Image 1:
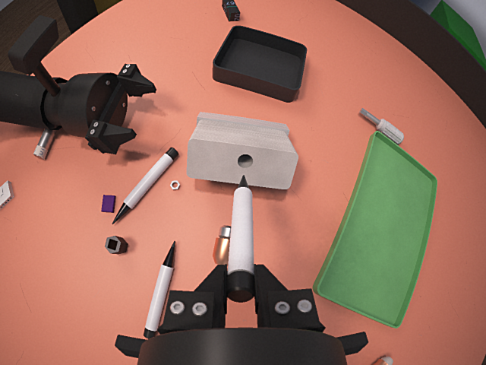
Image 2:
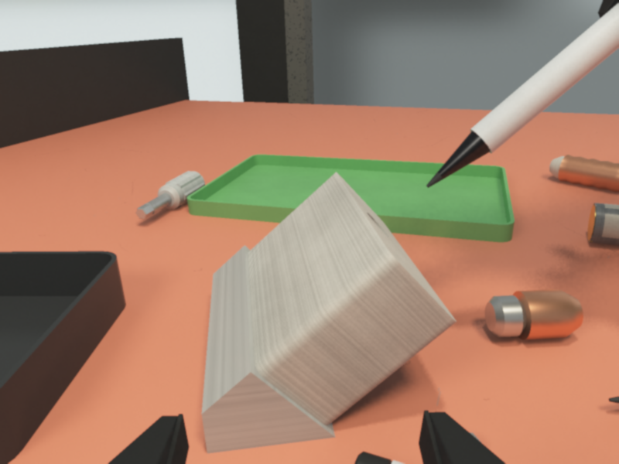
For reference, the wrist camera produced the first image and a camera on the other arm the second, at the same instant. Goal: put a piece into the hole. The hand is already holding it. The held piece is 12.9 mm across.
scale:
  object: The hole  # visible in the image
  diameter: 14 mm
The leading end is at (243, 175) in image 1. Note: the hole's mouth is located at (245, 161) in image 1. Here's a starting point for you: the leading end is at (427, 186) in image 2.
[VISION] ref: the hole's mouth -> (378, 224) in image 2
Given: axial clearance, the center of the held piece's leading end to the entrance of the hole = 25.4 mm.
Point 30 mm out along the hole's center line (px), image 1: (246, 178)
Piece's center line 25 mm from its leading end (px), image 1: (243, 192)
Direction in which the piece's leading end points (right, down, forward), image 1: [0.02, -0.51, 0.86]
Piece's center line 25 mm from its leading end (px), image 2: (475, 145)
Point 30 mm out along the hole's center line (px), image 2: (433, 176)
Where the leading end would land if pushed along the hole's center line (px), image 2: (380, 227)
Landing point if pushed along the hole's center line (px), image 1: (243, 161)

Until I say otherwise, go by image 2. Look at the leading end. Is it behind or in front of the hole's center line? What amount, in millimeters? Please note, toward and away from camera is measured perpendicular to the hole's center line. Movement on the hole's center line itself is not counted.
1.4 mm in front

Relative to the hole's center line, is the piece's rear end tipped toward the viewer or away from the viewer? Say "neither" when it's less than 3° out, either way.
neither

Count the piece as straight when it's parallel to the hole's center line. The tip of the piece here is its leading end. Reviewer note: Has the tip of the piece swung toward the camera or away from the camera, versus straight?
The tip has swung 2° away from the camera.
